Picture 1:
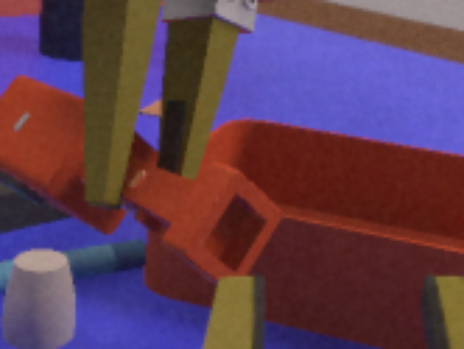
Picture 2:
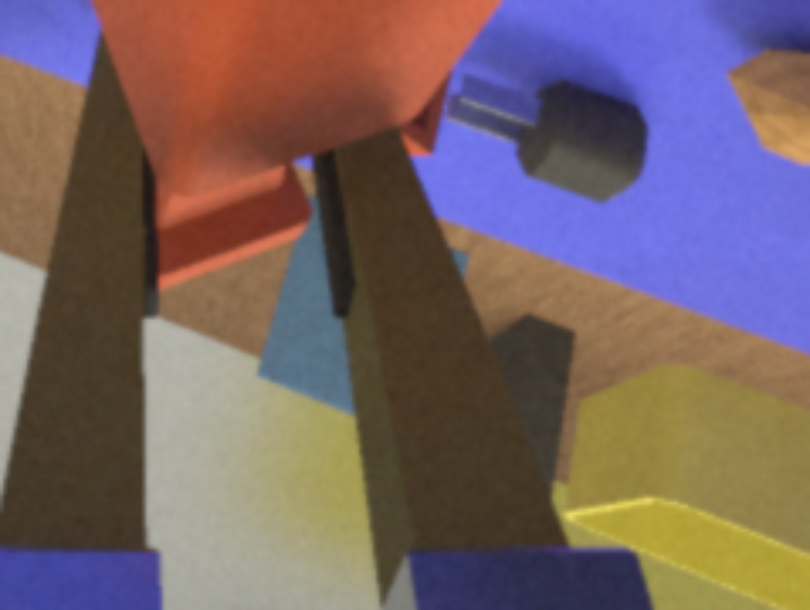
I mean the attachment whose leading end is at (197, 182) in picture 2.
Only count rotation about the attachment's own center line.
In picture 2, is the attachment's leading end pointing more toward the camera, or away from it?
away
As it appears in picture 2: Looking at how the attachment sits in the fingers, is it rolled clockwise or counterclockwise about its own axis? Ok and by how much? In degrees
20° counterclockwise
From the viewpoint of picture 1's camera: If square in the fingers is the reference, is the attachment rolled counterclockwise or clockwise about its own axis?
clockwise
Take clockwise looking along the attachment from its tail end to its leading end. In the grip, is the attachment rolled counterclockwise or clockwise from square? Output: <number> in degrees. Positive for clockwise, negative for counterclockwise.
-20
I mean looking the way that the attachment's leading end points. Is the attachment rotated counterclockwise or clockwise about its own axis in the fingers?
counterclockwise
